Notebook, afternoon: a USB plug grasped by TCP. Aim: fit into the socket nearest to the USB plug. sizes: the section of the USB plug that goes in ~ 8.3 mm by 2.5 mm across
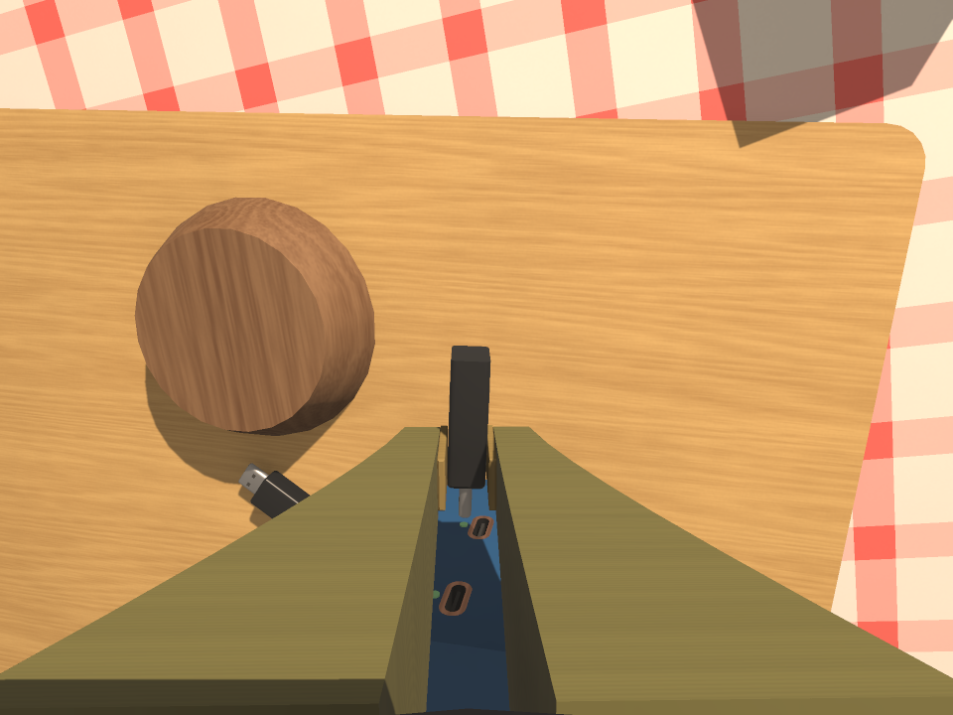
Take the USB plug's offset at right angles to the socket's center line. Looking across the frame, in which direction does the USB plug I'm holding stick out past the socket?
To the right.

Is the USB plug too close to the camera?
No.

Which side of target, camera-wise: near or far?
Far.

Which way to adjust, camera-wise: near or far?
Near.

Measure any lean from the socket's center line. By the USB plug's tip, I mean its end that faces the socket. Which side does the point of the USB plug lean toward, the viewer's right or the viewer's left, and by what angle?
The viewer's left, 2°

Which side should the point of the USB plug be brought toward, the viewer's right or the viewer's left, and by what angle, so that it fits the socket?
The viewer's right, 2°

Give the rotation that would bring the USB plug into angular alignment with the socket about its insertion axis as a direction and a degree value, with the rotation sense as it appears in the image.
clockwise 12 deg
